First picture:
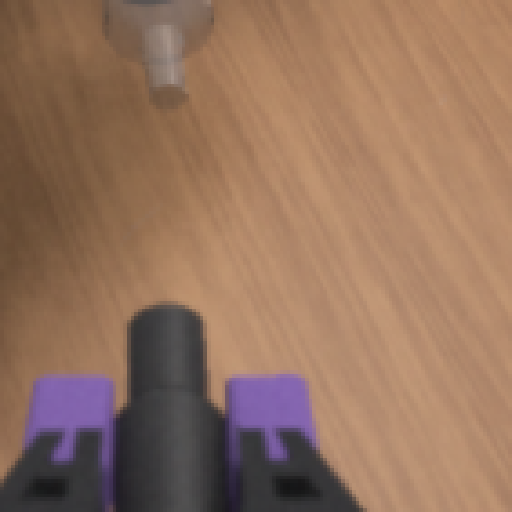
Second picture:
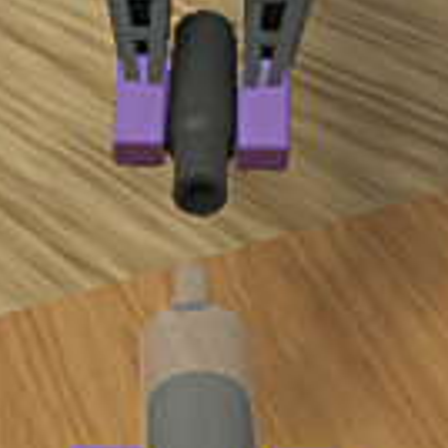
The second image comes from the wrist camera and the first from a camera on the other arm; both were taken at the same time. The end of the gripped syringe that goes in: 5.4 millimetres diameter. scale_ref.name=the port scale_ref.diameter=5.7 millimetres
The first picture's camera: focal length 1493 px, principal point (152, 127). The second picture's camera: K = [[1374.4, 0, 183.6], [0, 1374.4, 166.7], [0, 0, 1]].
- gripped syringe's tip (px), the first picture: (168, 97)
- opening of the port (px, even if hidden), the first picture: (166, 329)
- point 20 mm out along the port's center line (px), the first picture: (162, 198)
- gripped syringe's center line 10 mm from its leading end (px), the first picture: (161, 41)
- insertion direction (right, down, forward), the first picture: [0.02, 0.67, -0.74]
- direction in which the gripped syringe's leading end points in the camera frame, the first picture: [0.08, 0.70, -0.71]
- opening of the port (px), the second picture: (199, 195)
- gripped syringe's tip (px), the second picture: (189, 275)
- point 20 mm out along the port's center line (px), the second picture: (197, 286)
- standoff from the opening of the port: 27.6 mm
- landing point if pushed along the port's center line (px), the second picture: (194, 148)
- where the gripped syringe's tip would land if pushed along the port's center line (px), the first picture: (175, 271)

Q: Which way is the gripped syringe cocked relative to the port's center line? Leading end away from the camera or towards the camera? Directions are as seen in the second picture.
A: away

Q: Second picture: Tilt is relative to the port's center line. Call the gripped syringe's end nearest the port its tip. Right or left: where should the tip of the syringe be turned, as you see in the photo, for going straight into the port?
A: right

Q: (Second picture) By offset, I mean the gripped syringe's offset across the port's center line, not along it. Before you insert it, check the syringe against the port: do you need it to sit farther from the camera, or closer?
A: Farther

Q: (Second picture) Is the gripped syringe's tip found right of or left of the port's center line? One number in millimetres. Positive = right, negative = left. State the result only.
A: -1.1

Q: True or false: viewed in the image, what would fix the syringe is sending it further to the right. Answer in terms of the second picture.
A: True
